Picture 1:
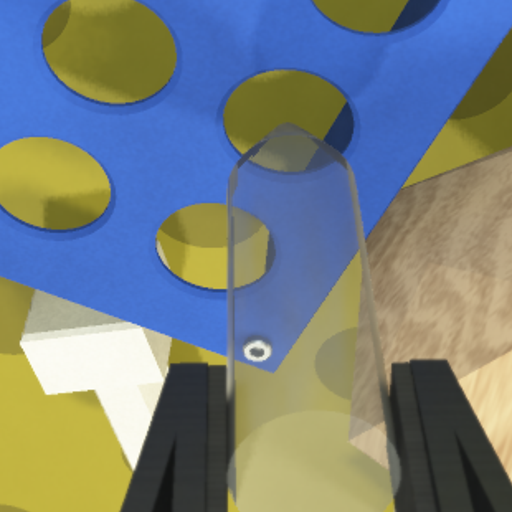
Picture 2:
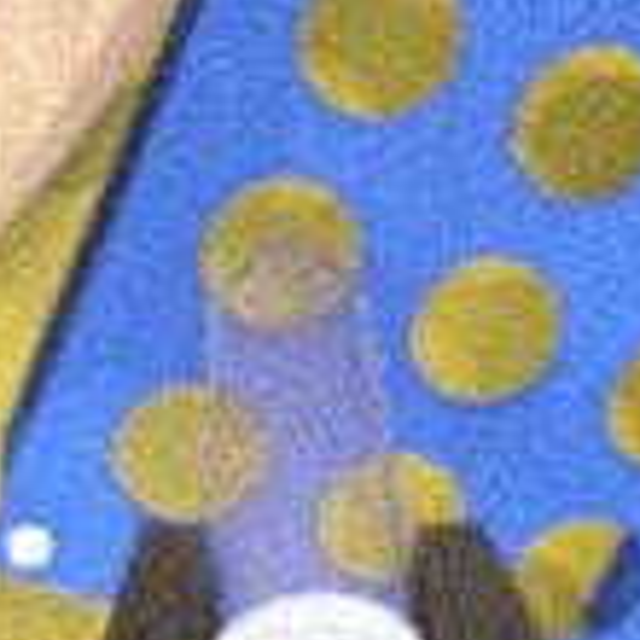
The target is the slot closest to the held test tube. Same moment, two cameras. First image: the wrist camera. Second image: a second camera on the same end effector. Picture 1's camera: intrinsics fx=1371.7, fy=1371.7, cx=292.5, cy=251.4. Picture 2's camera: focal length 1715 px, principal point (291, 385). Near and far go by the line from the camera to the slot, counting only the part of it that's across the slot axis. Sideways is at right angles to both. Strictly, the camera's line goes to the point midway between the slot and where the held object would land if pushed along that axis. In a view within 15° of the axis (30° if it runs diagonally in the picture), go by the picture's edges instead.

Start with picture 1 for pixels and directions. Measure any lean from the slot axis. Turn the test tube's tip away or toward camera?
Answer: toward
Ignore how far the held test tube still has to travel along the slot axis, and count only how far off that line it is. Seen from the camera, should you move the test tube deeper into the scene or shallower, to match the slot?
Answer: Shallower
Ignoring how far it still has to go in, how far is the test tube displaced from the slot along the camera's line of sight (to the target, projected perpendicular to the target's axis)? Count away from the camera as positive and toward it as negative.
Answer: +1.1 mm
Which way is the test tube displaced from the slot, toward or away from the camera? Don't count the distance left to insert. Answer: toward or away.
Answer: away
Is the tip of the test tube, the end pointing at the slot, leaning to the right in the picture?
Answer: No
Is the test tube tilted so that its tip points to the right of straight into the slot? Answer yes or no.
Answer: no
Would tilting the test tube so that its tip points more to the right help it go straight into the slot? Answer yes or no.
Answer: yes
